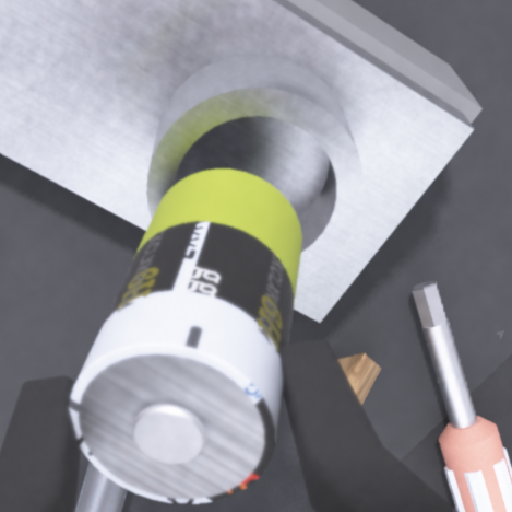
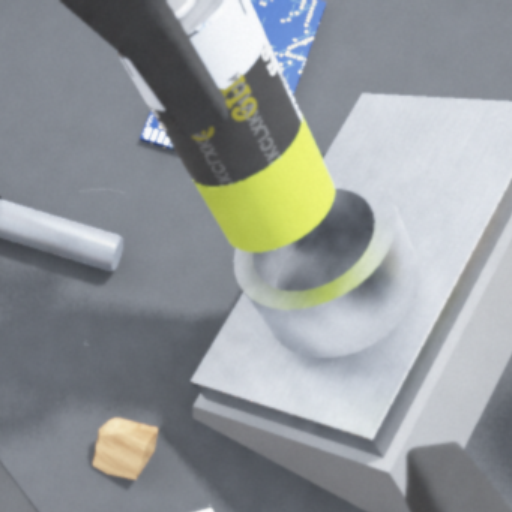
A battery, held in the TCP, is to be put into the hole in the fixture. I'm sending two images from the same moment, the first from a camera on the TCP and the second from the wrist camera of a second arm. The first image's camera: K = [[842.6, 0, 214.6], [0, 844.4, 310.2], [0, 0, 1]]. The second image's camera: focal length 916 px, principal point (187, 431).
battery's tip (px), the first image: (226, 237)
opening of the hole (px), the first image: (255, 195)
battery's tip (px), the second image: (279, 211)
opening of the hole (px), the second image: (312, 238)
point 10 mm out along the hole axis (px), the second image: (296, 209)
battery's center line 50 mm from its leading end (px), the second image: (174, 11)
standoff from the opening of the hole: 6 mm
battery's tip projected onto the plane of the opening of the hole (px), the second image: (289, 229)
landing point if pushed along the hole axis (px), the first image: (227, 221)
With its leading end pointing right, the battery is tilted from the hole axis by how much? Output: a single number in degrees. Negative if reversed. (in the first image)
8
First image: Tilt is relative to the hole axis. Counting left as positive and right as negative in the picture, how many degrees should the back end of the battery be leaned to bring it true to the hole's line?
-8°
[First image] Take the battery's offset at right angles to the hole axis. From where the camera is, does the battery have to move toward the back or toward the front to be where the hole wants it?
front
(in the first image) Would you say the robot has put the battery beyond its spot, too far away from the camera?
Yes
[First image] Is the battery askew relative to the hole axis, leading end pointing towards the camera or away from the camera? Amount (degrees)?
towards, 1°
